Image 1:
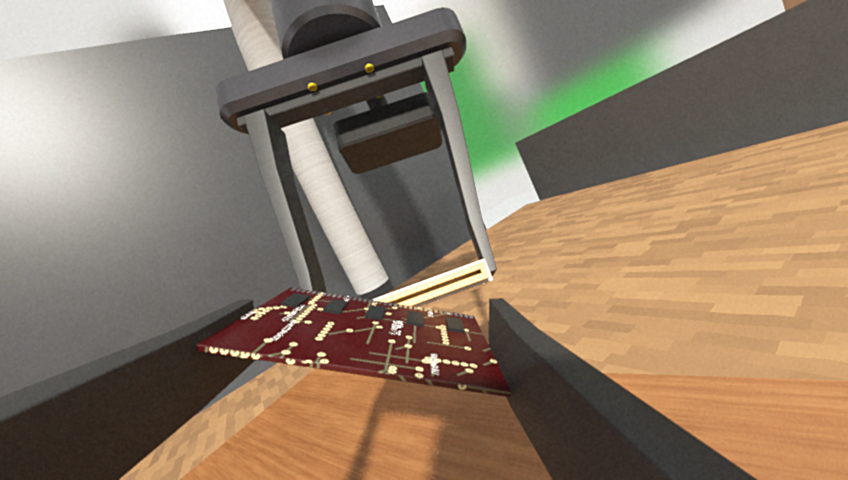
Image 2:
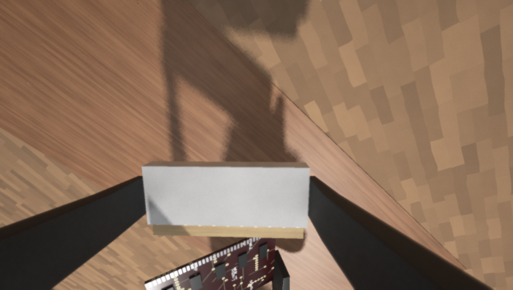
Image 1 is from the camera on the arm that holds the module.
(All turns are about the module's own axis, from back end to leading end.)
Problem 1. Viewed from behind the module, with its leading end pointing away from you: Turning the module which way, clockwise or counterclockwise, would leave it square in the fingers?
Counterclockwise
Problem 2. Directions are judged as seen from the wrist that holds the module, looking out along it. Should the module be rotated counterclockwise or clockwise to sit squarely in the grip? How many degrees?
9° counterclockwise
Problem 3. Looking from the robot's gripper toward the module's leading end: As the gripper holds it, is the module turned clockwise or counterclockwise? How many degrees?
9° clockwise
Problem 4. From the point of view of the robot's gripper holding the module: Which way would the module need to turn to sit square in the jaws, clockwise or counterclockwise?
Counterclockwise
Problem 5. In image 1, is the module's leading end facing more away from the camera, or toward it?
Away
